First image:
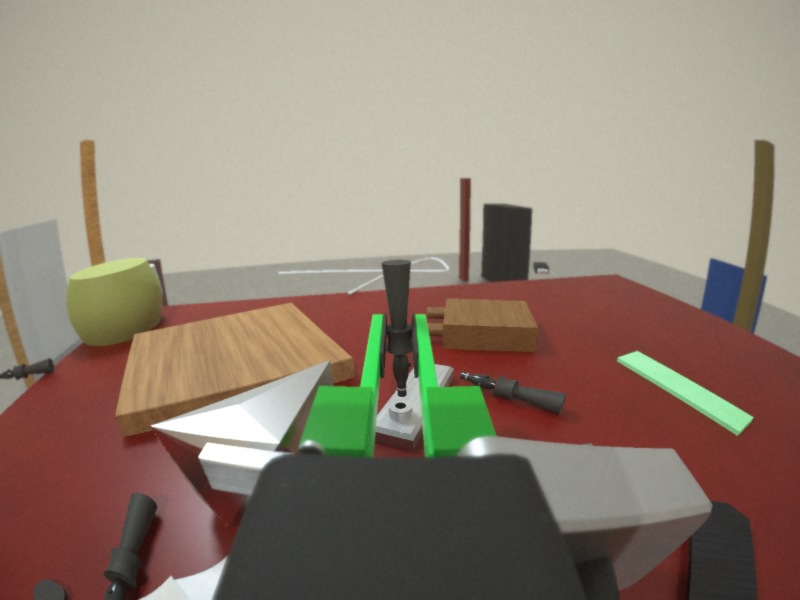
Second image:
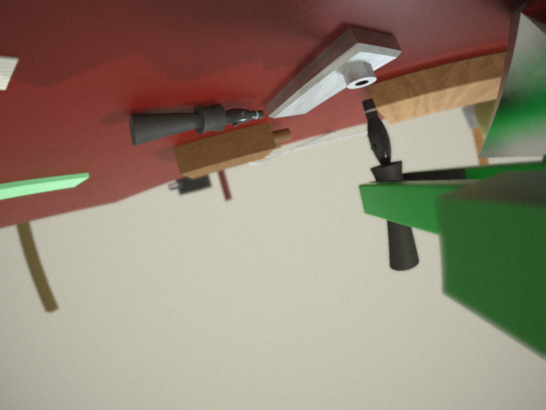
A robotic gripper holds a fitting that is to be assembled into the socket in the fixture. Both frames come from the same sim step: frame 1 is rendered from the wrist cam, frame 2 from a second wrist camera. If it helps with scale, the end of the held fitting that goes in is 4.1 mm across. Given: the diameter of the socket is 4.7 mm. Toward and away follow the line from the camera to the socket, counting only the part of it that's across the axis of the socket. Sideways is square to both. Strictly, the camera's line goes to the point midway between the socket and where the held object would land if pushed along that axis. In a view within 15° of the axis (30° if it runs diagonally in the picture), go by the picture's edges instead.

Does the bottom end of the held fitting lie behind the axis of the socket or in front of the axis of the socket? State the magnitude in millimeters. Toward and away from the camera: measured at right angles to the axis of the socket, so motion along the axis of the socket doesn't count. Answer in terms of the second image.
in front, 1 mm
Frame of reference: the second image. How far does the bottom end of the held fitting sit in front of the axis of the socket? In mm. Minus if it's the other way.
+1
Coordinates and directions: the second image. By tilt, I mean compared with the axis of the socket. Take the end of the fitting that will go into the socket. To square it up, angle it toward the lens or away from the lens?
Away from the lens
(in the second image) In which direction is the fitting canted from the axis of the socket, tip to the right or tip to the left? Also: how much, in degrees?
0°
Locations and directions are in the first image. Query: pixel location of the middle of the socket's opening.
(400, 405)
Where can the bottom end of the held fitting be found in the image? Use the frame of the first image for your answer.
(402, 394)
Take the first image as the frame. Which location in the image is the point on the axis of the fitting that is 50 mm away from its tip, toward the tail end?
(397, 284)
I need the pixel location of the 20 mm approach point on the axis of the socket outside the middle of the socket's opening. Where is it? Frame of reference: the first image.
(399, 367)
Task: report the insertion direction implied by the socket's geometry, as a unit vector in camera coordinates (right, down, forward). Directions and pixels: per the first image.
[0.02, 0.95, 0.30]
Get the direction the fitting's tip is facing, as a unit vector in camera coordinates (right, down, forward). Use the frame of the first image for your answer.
[0.04, 0.96, 0.26]
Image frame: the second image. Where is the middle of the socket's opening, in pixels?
(361, 83)
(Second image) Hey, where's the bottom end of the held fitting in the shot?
(367, 100)
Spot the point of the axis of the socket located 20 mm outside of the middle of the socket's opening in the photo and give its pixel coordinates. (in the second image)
(379, 139)
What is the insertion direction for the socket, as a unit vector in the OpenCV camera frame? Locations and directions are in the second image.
[-0.27, -0.96, -0.08]
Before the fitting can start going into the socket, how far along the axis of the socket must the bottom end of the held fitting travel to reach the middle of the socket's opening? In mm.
7 mm
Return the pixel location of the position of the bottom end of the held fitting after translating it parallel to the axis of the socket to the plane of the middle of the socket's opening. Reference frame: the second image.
(360, 82)
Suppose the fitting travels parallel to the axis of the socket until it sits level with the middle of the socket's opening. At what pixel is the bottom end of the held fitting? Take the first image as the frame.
(402, 406)
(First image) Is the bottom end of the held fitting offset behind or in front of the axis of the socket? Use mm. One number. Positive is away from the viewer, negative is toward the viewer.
-1
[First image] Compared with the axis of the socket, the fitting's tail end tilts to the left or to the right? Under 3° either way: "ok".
ok
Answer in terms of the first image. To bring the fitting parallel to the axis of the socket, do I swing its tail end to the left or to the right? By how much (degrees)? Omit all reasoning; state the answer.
right, 1°
